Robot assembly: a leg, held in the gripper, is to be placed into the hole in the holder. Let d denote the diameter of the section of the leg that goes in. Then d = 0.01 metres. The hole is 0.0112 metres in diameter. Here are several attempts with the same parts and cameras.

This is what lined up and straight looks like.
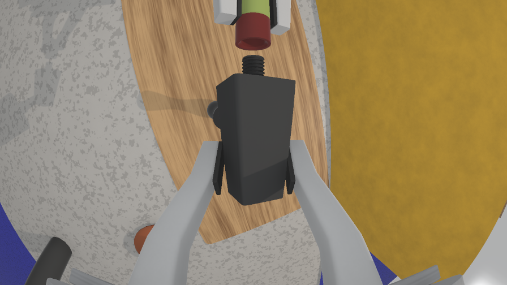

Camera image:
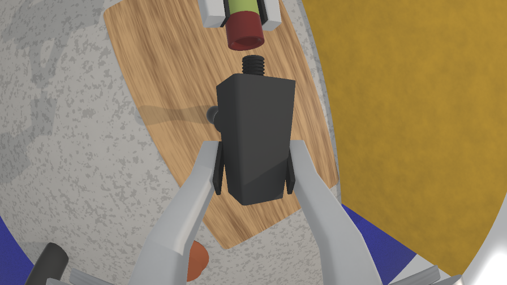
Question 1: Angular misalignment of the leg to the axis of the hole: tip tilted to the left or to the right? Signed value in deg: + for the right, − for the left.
+8

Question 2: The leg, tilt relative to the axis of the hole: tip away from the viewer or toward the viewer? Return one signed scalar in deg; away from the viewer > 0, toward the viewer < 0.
+1

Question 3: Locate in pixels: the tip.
(253, 58)

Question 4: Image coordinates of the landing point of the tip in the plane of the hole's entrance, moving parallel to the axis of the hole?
(251, 45)

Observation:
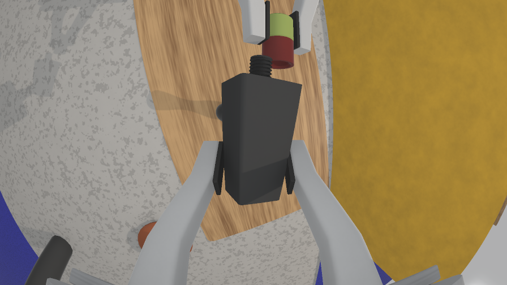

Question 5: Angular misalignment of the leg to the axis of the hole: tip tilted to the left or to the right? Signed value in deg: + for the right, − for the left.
+3

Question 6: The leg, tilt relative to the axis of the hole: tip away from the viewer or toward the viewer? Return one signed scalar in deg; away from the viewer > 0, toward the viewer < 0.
0

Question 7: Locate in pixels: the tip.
(261, 58)

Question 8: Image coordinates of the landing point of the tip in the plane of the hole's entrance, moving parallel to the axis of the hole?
(261, 56)

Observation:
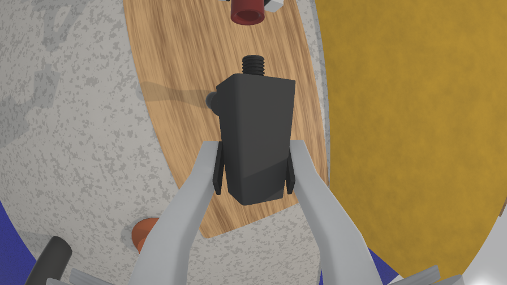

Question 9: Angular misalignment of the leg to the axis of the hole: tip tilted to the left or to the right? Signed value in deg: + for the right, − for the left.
0

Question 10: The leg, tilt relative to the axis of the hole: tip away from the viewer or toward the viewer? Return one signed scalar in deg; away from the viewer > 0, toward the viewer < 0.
0

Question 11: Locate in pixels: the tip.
(253, 58)

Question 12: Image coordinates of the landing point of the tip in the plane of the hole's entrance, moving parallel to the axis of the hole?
(252, 17)

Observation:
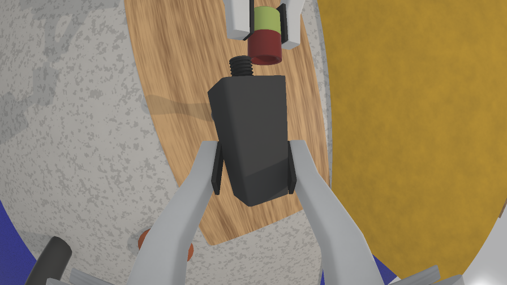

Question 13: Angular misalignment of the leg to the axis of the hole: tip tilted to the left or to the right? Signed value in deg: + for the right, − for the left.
-8

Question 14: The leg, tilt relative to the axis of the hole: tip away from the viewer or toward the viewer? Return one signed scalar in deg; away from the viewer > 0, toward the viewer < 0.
-1

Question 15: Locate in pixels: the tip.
(240, 59)

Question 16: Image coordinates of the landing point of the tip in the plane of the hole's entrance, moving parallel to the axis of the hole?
(240, 57)

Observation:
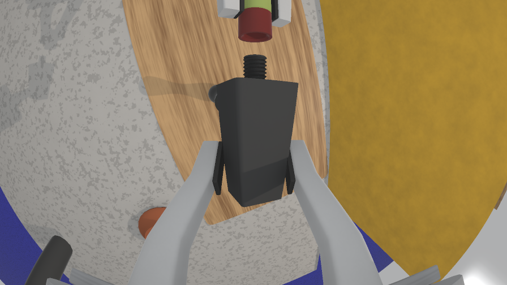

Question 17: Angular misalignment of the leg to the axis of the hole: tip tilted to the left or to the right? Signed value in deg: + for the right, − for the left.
+1

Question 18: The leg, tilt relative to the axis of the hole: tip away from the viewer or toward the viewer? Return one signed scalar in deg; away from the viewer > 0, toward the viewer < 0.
0

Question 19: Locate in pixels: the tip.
(255, 57)

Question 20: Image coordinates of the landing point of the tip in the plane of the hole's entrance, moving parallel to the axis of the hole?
(254, 31)

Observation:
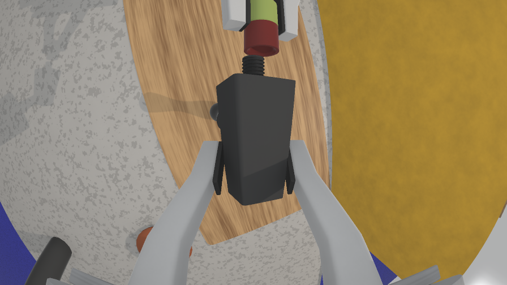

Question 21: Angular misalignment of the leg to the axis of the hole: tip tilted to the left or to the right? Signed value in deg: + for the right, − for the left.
0

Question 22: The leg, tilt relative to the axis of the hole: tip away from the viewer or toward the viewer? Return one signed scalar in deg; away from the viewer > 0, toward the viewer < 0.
0

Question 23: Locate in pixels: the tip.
(253, 58)

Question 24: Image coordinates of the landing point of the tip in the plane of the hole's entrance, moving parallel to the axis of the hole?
(253, 50)

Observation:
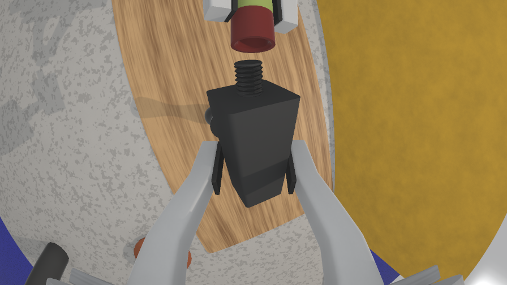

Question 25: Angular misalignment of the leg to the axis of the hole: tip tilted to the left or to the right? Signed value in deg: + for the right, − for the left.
-1

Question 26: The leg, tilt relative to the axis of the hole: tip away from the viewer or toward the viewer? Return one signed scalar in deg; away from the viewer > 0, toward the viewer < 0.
-29

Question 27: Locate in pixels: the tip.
(248, 61)

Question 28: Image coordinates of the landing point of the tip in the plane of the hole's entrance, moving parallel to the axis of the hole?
(247, 43)
